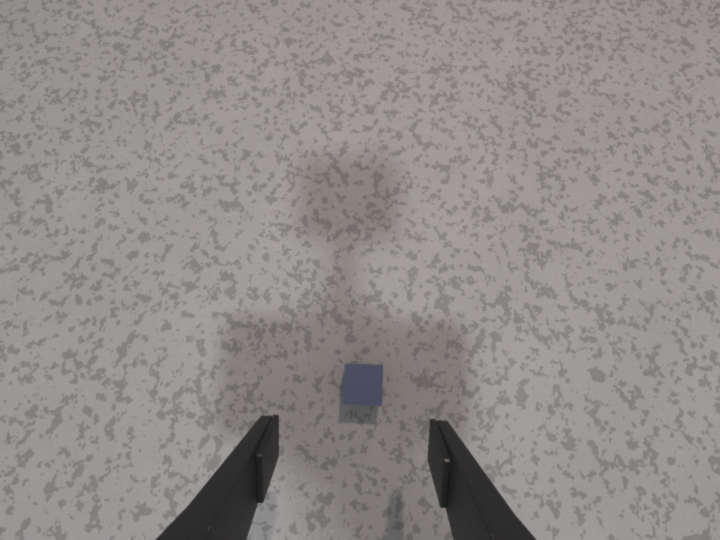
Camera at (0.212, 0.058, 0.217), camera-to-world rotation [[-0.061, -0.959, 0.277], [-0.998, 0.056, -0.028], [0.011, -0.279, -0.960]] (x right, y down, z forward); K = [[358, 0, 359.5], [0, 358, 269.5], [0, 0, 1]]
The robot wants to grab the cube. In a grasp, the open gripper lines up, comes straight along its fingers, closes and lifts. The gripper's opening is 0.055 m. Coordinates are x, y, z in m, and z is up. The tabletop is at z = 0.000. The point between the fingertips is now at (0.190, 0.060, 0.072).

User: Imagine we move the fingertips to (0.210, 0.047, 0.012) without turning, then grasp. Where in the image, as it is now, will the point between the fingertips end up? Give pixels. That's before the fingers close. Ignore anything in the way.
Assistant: (374, 375)

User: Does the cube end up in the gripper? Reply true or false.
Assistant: true

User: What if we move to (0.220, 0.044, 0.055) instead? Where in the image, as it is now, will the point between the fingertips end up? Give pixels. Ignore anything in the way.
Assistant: (385, 353)

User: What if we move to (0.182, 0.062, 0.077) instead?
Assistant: (349, 463)

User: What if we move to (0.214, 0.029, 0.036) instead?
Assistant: (414, 365)

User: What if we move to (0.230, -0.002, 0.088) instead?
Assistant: (517, 313)

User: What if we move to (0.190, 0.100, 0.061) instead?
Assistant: (252, 439)

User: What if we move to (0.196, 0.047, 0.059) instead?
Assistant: (382, 413)
